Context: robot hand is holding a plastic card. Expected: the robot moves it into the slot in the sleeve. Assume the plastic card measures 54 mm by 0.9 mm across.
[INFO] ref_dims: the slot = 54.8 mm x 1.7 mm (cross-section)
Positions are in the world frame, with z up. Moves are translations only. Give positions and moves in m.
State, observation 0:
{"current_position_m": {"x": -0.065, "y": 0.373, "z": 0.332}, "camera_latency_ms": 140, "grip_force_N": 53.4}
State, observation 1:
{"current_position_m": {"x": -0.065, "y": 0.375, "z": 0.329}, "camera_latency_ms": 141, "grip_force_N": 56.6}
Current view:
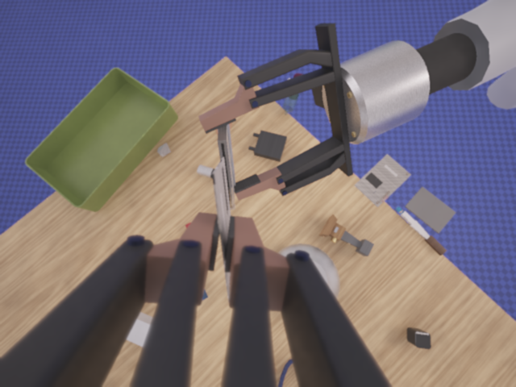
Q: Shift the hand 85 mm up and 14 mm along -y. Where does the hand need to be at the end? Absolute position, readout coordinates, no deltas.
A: {"x": -0.065, "y": 0.361, "z": 0.414}
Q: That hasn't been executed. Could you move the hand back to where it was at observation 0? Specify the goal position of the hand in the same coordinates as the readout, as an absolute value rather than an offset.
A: {"x": -0.065, "y": 0.373, "z": 0.332}
